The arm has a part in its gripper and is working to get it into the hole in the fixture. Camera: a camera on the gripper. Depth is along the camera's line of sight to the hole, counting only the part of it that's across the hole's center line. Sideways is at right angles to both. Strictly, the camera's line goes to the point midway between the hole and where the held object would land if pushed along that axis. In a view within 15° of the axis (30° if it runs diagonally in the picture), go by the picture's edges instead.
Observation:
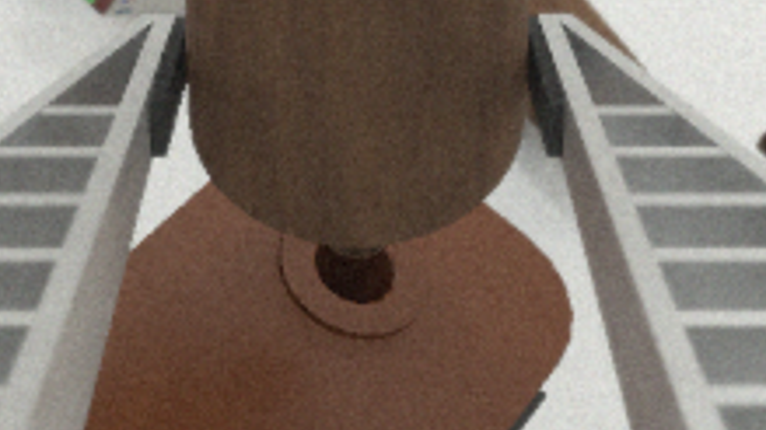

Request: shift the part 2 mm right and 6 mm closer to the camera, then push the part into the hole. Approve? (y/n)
No. That move goes the wrong way. Swing the part's tail end 16° right and 11° farther from the camera, pivoting on its tip. Move the part 2 mm right and 6 mm farther from the camera. Then guide it straight in.
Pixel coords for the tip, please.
(356, 227)
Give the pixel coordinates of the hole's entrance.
(355, 265)
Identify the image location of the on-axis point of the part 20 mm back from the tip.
(356, 110)
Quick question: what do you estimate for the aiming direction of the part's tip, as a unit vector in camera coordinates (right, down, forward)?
[0.00, 0.64, 0.77]
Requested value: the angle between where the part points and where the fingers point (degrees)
58
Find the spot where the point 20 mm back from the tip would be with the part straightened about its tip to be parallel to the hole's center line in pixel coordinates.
(425, 110)
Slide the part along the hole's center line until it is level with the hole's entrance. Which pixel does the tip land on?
(318, 293)
